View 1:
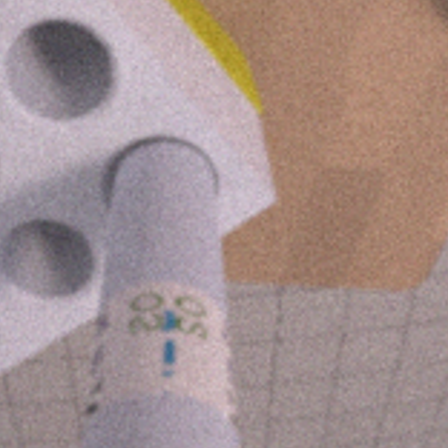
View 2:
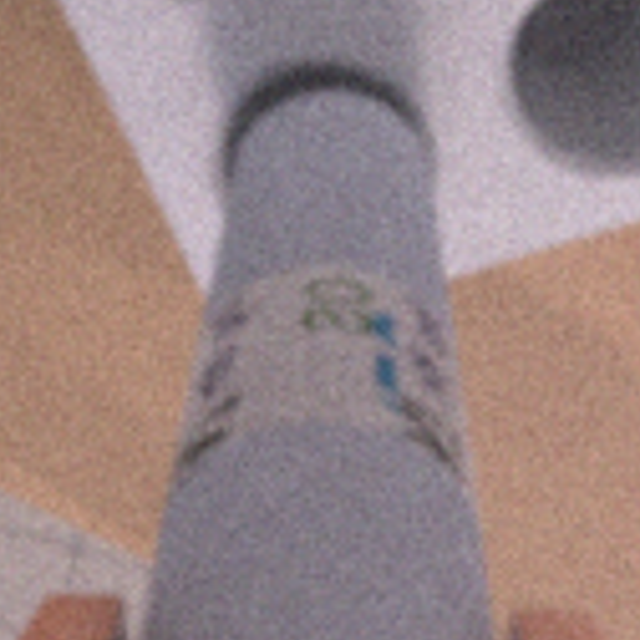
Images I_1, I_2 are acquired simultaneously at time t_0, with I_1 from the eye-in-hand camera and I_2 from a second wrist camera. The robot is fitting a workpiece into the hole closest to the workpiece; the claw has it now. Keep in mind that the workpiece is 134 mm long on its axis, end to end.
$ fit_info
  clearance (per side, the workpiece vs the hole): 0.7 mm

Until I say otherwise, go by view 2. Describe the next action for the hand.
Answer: Move the workpiece 2 mm left and 2 mm toward the camera. Then slide it straight in.
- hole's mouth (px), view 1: (159, 187)
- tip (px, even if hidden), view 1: (164, 184)
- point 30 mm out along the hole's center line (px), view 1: (158, 244)
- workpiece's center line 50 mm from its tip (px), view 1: (162, 288)
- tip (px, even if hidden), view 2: (332, 181)
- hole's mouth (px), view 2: (322, 164)
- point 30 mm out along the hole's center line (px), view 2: (318, 237)
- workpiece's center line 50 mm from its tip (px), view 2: (327, 322)
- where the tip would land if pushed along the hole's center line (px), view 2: (332, 177)
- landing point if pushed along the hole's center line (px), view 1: (164, 181)
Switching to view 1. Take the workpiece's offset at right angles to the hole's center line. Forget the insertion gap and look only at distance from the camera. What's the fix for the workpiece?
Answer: Move it away from the camera.
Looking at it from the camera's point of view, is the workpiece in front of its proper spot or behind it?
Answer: front
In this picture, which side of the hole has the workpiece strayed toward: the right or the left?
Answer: It has strayed toward the right.
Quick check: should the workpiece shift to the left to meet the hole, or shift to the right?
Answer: It should shift to the left.
